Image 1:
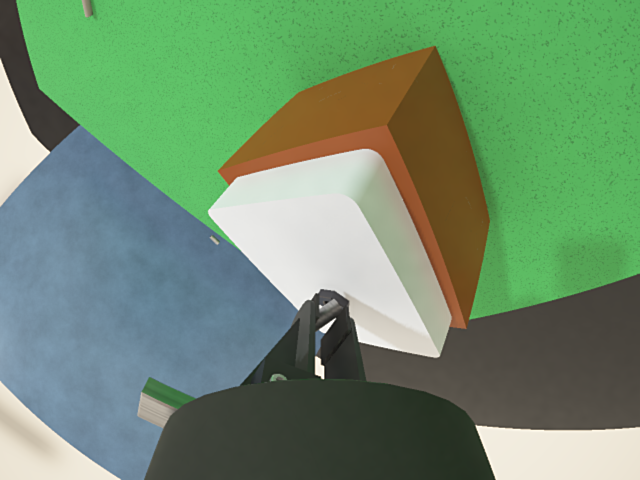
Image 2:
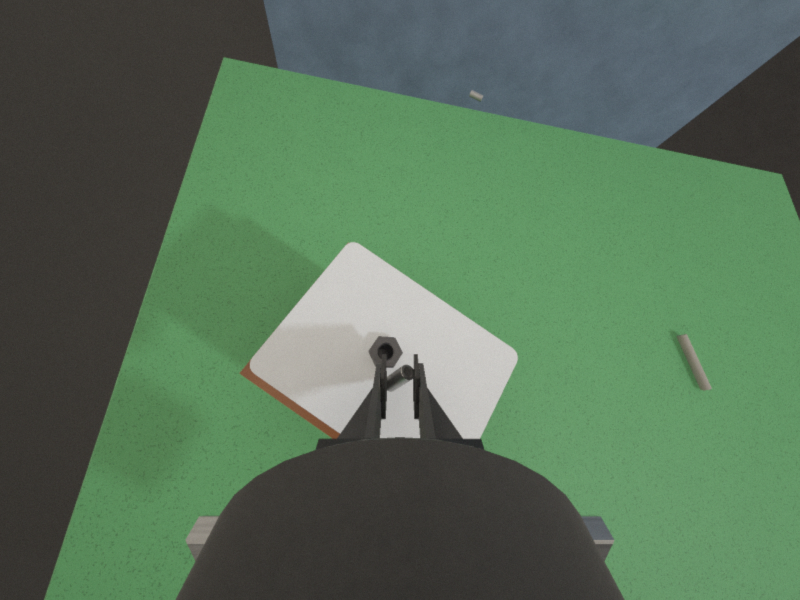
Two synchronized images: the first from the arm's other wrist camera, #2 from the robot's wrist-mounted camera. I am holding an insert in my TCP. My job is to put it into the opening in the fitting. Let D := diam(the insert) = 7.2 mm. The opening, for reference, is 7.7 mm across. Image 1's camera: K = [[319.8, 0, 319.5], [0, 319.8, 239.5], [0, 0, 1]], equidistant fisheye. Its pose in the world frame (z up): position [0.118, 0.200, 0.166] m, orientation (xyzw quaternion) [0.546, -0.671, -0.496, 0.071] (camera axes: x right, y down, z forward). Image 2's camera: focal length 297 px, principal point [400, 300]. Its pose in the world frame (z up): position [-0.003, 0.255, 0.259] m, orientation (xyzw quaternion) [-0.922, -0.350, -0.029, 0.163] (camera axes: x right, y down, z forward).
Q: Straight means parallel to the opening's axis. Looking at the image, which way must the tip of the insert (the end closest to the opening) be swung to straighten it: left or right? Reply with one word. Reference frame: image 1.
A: left

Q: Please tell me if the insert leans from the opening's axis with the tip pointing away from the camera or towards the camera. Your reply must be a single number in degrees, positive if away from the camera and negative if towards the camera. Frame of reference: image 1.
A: -13

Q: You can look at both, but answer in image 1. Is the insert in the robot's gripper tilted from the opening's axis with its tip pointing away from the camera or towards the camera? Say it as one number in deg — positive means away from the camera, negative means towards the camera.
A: -13

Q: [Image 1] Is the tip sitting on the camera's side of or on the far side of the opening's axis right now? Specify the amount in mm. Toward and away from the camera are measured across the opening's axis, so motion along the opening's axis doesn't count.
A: Camera's side, 15.4 mm

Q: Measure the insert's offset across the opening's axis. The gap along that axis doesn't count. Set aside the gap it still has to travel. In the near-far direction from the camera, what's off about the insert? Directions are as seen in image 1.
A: It's too near the camera.
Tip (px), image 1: [338, 305]
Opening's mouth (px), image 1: [331, 306]
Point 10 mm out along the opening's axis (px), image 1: [321, 323]
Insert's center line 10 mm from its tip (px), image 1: [319, 319]
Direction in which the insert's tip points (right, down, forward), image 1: [0.82, -0.54, 0.20]
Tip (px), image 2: [389, 384]
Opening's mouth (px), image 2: [386, 351]
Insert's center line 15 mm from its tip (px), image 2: [407, 372]
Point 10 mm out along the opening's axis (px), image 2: [388, 349]
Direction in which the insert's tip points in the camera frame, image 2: [-0.53, 0.52, 0.67]
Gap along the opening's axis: 4.1 mm
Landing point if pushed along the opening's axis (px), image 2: [388, 384]
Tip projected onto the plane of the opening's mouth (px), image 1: [342, 297]
